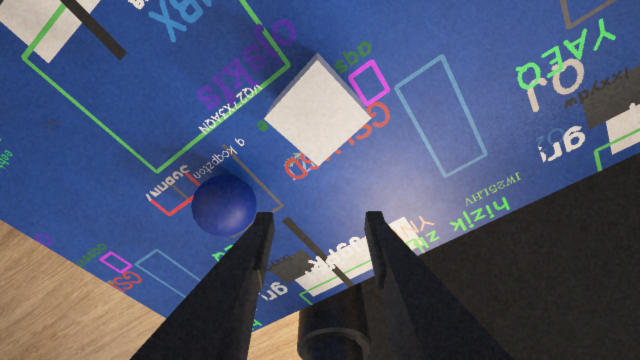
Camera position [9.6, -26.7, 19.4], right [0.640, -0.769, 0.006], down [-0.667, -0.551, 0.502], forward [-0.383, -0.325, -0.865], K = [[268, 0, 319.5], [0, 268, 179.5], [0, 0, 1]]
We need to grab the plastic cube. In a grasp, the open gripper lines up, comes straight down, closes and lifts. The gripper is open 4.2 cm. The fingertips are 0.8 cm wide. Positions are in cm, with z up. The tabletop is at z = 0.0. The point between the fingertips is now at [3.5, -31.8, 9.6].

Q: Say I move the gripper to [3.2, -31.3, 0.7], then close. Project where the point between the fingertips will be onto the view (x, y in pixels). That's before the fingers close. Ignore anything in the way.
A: [310, 144]

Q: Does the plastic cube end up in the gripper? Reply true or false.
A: false
